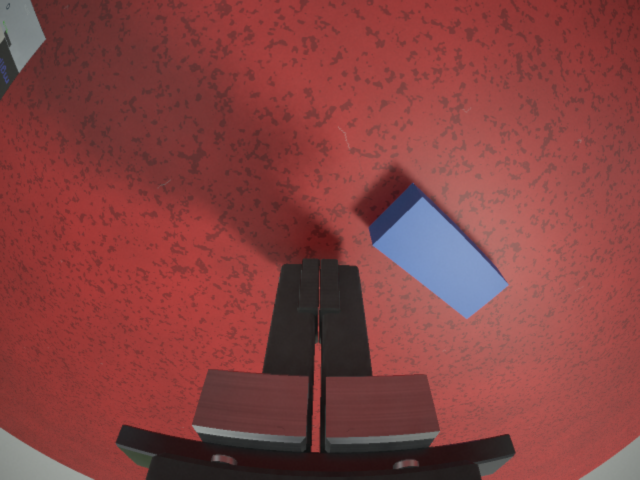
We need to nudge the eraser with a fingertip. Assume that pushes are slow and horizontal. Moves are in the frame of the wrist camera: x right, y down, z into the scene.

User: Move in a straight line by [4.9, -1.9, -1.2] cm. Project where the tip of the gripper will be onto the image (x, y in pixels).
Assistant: [461, 222]

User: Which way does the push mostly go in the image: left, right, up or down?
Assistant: right

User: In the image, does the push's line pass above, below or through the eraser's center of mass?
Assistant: Above it

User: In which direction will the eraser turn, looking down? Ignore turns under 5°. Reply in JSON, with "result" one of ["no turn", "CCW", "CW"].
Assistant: {"result": "CW"}
